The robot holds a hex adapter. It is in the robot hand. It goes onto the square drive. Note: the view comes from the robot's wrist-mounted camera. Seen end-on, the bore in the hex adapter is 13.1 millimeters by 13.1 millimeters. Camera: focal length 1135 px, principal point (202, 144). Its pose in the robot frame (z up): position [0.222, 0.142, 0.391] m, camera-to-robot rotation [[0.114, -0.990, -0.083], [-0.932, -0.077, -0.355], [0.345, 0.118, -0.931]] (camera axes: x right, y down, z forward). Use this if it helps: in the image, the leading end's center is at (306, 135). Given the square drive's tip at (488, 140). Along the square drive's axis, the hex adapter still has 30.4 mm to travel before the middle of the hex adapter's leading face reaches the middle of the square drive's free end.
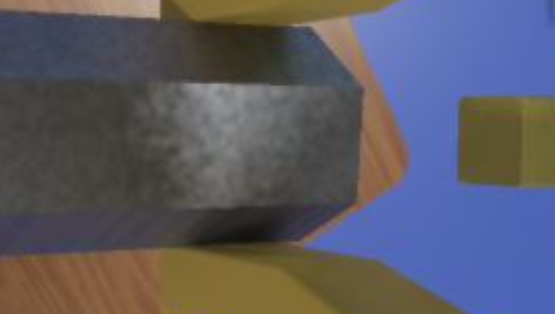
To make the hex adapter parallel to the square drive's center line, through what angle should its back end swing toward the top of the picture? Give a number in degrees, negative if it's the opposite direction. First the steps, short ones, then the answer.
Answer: Leading end at (306, 135)
30 mm back along its center line: (92, 134)
If it were straight, that would be at (95, 129)
The difference has a component of 5.3 px toward the bottom of the picture
At about 8.55 px/mm, that's 5.3 / 8.55 = 0.6 mm
Its back end leans asin(0.6 / 30) = 1° that way, so its leading end points toward the top of the picture
Answer: +1
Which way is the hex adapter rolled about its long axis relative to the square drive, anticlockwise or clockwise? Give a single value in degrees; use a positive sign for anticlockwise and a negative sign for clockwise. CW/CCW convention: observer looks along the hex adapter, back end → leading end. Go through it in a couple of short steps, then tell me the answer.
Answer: Across its leading end, its midline runs from (286, 52) to (328, 223)
Matched to the square drive, that would run from (307, 41) to (306, 228)
So it's rolled about 24° anticlockwise
Answer: +24
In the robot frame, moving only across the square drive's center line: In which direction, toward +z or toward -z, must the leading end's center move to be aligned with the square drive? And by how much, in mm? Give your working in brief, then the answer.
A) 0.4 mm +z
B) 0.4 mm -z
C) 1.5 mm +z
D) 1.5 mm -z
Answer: Move toward the bottom of the picture ≈ 0.0 mm, along [-0.99, -0.06, 0.10]
Move further from the camera ≈ -1.5 mm, along [-0.11, 0.16, -0.98]
z: 0.0 × 0.1 + -1.5 × -0.98 = 1.5 mm
Answer: C
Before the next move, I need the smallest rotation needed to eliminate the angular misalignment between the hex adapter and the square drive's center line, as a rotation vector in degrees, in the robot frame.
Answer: [2, 0, -1]
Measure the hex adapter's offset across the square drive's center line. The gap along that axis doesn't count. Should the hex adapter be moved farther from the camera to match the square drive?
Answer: No
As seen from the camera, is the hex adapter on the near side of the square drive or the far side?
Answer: far
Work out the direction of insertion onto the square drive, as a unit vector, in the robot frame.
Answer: [0.04, -0.99, -0.16]
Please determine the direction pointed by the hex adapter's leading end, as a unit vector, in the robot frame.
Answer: [0.06, -0.99, -0.13]
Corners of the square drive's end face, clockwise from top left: (458, 96), (522, 94), (520, 187), (457, 183)
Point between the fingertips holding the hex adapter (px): (206, 135)
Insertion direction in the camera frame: [0.87, 0.02, 0.50]
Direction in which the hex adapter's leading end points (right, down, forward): [0.88, 0.00, 0.47]
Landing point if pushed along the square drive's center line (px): (481, 140)
